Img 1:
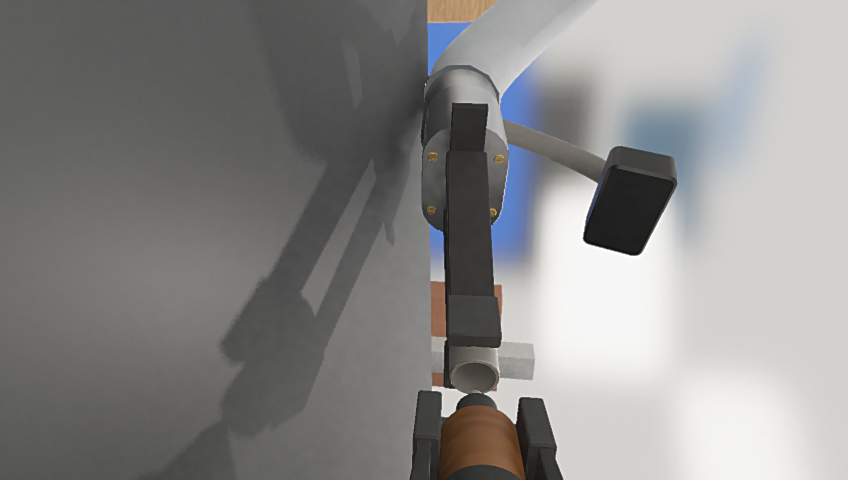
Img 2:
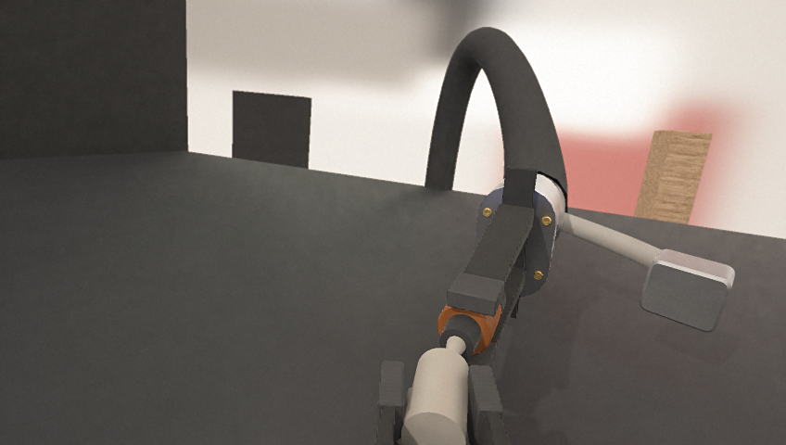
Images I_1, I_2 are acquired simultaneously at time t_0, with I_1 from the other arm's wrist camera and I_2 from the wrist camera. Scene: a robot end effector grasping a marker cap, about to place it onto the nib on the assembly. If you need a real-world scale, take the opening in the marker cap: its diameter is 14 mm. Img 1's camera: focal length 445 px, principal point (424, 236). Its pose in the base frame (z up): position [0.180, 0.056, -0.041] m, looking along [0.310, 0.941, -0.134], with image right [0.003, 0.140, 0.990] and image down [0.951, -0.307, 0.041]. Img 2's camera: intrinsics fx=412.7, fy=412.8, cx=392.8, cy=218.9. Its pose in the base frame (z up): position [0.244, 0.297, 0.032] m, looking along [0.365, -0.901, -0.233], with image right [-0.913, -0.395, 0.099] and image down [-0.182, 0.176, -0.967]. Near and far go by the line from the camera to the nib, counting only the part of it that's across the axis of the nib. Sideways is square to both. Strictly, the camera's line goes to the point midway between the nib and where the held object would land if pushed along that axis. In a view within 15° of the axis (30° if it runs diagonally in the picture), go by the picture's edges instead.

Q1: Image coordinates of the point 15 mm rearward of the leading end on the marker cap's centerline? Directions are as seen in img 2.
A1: (438, 403)

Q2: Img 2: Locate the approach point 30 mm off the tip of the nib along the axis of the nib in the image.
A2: (419, 415)

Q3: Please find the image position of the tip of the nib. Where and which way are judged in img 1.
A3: (475, 395)

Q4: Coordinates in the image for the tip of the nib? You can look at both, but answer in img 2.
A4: (450, 355)

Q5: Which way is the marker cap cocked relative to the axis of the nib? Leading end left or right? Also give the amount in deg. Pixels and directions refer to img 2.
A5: 11 deg left

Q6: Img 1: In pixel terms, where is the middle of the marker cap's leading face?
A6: (474, 378)

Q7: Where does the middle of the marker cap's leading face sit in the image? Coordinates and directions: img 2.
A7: (443, 370)

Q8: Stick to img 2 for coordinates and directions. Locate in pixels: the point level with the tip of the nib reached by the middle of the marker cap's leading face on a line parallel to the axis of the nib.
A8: (450, 355)

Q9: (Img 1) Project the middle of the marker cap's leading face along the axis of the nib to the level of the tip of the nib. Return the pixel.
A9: (475, 395)

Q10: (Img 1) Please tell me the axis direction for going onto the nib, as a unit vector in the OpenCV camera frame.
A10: [-0.06, 0.31, -0.95]

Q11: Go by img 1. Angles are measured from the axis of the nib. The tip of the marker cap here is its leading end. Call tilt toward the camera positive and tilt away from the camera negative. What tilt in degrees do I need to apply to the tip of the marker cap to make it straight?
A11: +12°

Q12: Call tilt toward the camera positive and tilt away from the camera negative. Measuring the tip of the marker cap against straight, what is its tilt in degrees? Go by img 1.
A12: -12°
